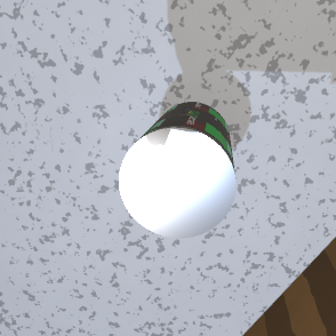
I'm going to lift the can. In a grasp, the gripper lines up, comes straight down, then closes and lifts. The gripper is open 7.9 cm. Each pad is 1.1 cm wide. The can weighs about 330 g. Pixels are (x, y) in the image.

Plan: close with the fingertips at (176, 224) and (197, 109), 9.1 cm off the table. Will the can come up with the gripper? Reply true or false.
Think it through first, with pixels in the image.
Way in: clear.
The fingers overlap it by 3.1 cm from their tips.
Width at the pads: 6.5 cm
Once gripped, the pads press on it head-on.
Weight: about 330 g
Center of mass: (186, 157), 0.3 cm horizontally from the middle of where it's gripped
The pads can hold that.
Answer: true
